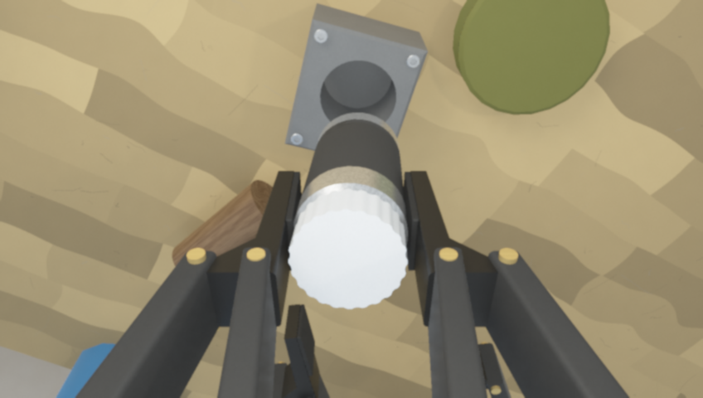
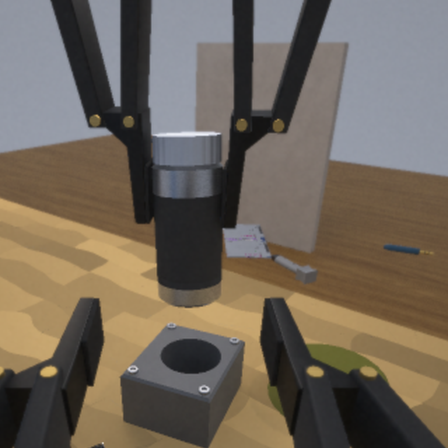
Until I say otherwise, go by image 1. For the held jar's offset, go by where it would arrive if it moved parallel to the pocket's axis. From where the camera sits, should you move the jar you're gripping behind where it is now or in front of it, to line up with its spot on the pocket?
In front
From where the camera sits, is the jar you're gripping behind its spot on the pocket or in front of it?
Behind
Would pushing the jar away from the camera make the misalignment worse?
Yes
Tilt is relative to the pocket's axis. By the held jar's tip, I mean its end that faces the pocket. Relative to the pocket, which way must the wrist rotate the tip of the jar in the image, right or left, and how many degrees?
Left, 2 degrees
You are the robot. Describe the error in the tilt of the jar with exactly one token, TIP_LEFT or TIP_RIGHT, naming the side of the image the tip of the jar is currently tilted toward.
TIP_RIGHT
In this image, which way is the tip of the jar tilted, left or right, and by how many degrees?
Right, 2 degrees
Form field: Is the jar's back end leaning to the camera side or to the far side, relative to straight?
The back end leans 5° to the camera side.
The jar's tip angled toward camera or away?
away
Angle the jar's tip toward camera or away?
toward
